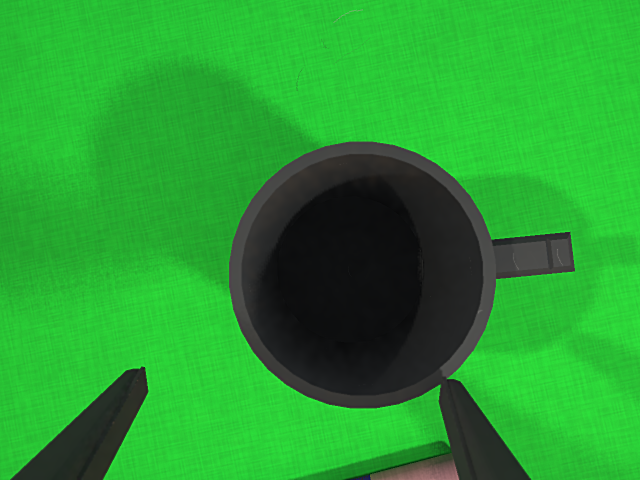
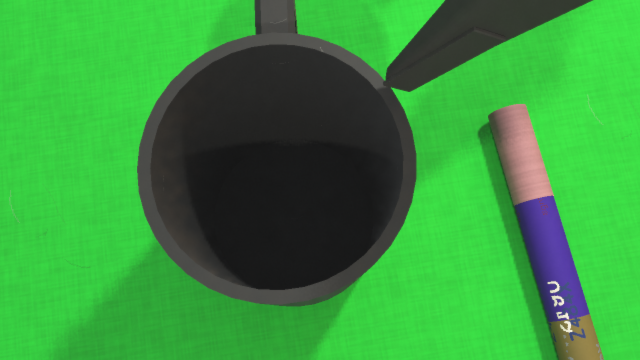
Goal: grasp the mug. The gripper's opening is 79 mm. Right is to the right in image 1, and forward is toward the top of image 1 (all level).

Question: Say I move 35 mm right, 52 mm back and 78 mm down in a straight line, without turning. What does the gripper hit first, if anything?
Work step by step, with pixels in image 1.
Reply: Path of the gripper's tip: (292, 384) to (390, 466)
Height above the table: 101 mm to 23 mm
Nothing is in the way.
Answer: Nothing
